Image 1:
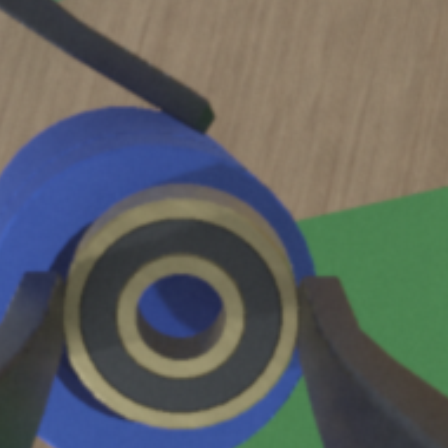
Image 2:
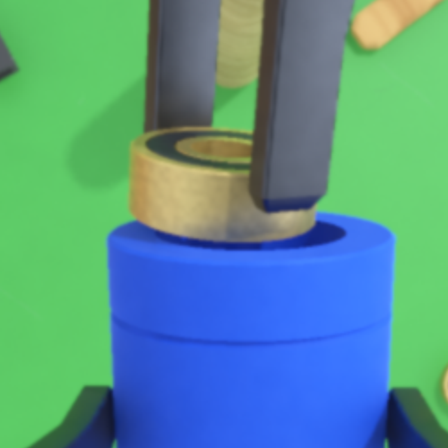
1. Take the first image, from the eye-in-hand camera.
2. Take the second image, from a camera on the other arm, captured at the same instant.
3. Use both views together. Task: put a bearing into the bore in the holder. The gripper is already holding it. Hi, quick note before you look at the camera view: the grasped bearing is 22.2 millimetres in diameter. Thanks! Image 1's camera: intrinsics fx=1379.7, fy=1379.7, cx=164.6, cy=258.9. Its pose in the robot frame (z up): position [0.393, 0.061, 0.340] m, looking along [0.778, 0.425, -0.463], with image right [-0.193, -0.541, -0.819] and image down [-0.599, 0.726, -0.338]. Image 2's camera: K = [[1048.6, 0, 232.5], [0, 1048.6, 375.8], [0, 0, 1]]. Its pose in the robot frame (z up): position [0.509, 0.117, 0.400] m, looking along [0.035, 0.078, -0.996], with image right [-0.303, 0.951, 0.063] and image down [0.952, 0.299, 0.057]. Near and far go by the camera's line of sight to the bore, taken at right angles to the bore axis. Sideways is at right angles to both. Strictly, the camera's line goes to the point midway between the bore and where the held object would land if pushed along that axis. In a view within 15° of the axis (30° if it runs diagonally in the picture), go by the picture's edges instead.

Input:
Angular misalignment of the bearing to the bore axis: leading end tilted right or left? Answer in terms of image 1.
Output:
Right

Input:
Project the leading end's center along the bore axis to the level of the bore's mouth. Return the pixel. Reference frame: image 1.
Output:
(177, 289)

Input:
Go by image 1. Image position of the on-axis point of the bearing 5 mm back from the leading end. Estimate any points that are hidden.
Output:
(180, 309)

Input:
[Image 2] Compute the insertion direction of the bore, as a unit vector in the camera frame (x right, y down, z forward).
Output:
[0.00, 0.95, 0.32]

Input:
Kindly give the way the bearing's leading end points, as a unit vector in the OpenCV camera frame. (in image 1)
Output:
[0.02, -0.24, 0.97]

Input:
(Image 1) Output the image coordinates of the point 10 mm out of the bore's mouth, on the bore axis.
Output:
(165, 344)

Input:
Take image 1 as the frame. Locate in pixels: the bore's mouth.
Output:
(152, 314)

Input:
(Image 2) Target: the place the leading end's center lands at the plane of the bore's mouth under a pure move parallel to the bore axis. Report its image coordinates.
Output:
(222, 230)

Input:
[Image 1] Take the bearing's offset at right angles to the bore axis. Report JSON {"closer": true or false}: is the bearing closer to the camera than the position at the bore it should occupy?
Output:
{"closer": true}

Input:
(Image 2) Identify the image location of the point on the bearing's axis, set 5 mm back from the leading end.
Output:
(225, 170)

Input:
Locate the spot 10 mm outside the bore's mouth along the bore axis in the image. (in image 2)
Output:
(250, 145)

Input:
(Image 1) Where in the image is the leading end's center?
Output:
(180, 295)

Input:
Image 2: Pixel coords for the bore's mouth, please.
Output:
(250, 231)

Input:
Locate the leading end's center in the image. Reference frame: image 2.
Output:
(221, 211)
